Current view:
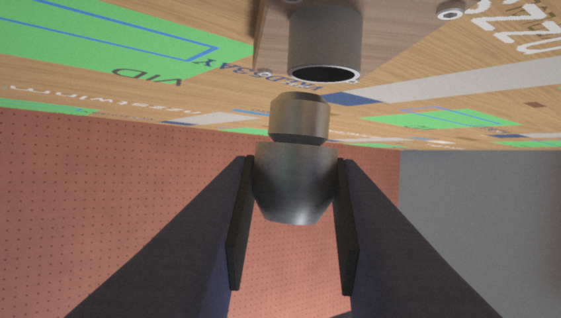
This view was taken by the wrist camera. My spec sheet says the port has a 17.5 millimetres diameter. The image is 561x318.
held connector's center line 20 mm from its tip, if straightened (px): [297, 167]
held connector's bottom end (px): [301, 95]
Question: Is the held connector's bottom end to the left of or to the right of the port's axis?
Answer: left
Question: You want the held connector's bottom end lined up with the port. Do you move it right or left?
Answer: right
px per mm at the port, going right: 3.6
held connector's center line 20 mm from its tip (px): [294, 167]
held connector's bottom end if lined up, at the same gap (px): [322, 96]
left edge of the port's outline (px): [292, 73]
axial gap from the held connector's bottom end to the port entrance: 6 mm
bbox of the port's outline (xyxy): [292, 66, 354, 82]
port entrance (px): [323, 74]
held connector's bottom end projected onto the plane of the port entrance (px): [302, 74]
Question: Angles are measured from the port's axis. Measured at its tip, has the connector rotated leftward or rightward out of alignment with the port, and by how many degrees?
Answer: Rightward, 2°
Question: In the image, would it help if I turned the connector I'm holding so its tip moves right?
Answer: No
